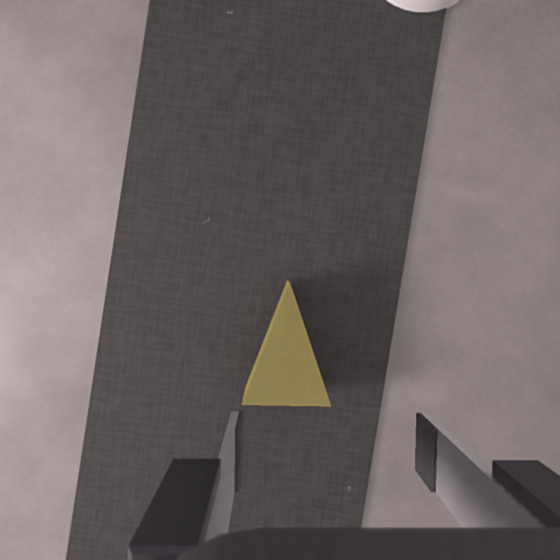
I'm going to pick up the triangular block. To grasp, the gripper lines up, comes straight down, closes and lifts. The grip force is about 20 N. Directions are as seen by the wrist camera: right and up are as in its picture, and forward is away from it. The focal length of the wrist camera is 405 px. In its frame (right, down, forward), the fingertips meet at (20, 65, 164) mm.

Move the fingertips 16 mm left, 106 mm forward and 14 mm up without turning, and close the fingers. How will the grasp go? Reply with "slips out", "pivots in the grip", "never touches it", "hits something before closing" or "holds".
holds
